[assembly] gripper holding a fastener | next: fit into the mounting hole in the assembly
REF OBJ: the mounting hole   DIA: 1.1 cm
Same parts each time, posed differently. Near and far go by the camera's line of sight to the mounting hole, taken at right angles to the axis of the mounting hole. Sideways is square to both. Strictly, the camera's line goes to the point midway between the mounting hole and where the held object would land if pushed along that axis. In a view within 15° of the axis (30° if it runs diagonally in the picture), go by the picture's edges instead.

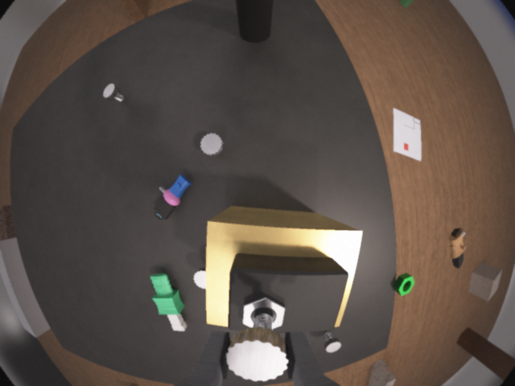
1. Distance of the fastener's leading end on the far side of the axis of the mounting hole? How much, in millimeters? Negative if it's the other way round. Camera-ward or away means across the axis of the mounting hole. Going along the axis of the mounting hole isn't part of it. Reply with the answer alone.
0.1

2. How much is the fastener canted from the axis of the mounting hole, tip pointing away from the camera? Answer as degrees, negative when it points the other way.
8

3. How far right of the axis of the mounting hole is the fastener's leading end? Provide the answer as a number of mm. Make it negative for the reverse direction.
0.0
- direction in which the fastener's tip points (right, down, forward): [0.11, 0.11, 0.99]

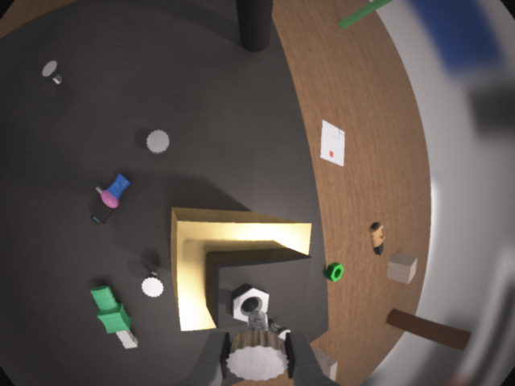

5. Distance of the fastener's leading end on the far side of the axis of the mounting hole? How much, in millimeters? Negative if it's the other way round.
-1.8

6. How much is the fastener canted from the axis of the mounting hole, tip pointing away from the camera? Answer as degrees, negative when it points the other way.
15

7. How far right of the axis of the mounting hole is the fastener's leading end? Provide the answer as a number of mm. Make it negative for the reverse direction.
-1.6
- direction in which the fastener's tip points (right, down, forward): [0.00, 0.00, 1.00]

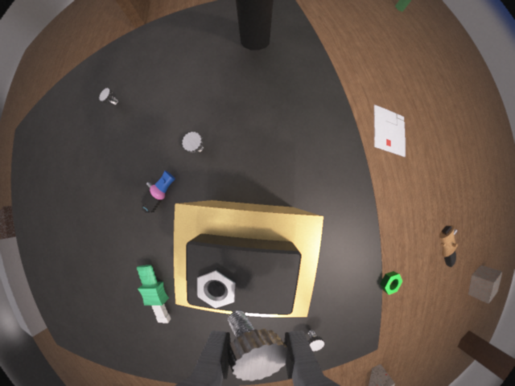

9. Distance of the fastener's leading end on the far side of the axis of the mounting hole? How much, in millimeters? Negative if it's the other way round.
4.8

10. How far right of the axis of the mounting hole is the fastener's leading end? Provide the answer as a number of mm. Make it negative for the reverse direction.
15.2
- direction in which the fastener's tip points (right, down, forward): [-0.37, -0.03, 0.93]

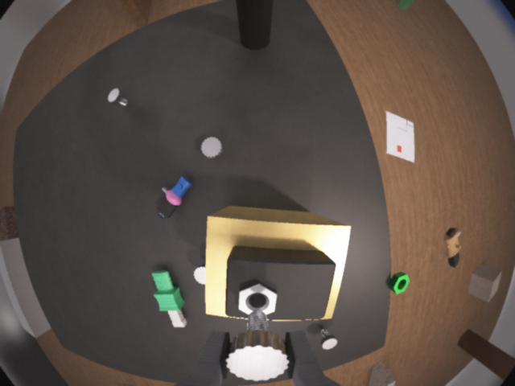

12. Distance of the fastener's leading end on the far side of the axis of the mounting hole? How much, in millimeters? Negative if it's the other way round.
0.0

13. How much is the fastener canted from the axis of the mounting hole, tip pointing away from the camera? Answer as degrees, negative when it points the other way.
0

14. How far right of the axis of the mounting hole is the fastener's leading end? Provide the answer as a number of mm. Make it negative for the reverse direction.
0.0
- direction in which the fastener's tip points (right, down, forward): [0.00, 0.00, 1.00]

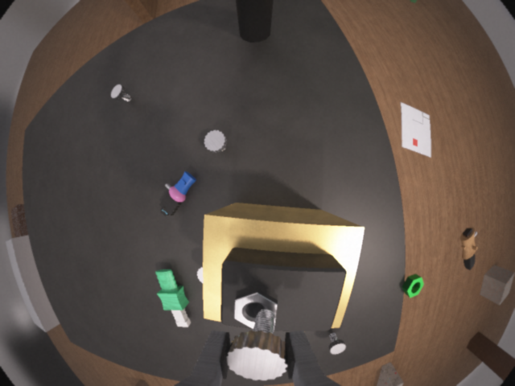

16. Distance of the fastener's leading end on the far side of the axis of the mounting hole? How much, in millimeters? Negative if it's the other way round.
0.5

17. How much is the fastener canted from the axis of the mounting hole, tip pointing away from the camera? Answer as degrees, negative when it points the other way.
-2

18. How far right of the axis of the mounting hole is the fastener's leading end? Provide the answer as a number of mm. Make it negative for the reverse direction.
6.0
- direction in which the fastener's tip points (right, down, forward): [0.15, -0.04, 0.99]

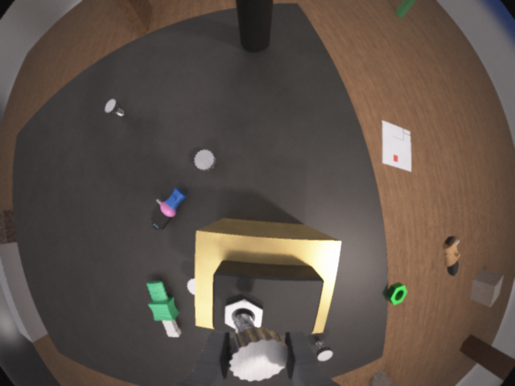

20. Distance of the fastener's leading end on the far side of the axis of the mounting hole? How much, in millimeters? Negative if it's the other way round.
-6.0

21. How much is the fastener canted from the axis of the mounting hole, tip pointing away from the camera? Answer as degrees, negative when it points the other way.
6
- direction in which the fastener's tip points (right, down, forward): [-0.27, 0.11, 0.96]
